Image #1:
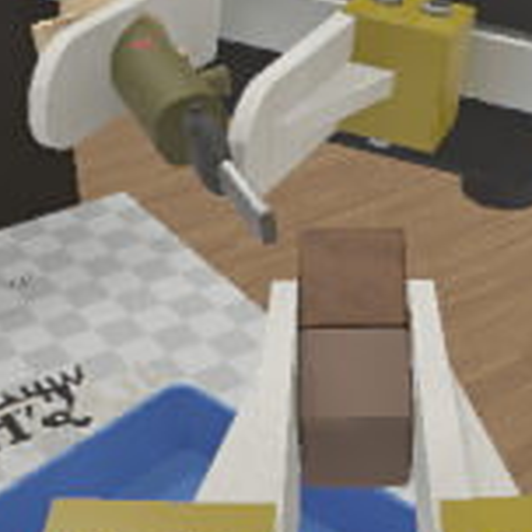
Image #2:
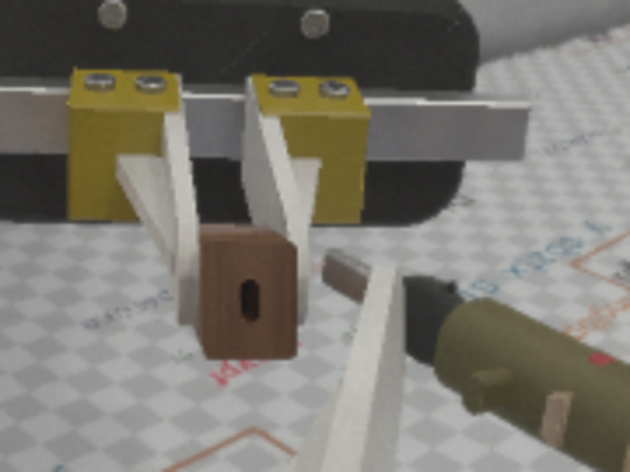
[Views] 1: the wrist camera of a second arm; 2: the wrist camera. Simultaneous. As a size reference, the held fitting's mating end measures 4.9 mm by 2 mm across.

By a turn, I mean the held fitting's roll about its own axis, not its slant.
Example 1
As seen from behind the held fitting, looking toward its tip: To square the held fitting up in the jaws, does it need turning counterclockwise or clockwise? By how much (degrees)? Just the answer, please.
13° counterclockwise
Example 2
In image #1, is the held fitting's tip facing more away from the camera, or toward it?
toward
